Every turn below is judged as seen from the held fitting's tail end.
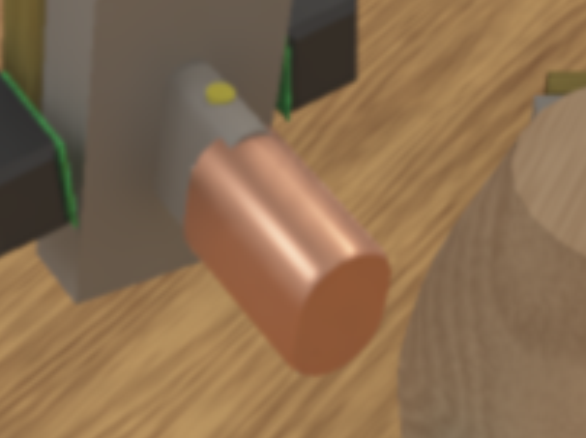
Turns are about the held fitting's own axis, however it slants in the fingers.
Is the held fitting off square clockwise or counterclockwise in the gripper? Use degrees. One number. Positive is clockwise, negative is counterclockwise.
-11.4
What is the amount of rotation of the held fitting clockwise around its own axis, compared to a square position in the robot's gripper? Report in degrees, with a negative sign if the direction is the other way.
-11.4
